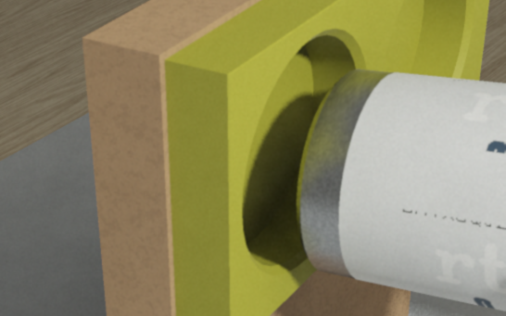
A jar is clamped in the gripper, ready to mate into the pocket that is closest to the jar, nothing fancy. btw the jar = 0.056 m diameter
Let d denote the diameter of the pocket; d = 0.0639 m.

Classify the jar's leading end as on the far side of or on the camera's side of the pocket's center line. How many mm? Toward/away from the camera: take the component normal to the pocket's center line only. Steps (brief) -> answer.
Leading end at [337, 171], pocket at [309, 155]
Gap along the axis ≈ 4.8 mm
Pushed straight in, it lands at [322, 166]
Its miss has a component of 15.6 px away from the camera
Scale that way ≈ 1.53 px/mm
Offset = 15.6 / 1.53 = 10.2 mm
Final answer: far side, 10.2 mm

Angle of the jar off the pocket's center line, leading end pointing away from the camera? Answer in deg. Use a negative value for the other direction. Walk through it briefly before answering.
If it were straight, the jar would be seen about 67° from end-on
It's seen about 69° from end-on
Its rear end leans 69 - 67 = 2° away from the camera, so its leading end points towards the camera
Final answer: -2

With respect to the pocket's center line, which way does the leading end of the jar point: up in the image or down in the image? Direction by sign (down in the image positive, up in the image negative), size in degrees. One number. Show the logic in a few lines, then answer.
Leading end at [337, 171]
30 mm back along its center line: [447, 188]
If it were straight, that would be at [443, 199]
The difference has a component of 12.2 px up in the image
At about 3.91 px/mm, that's 12.2 / 3.91 = 3.1 mm
Its rear end leans asin(3.1 / 30) = 6° that way, so its leading end points down in the image
Final answer: 6

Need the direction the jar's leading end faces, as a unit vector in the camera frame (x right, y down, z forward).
[-0.80, -0.19, 0.56]
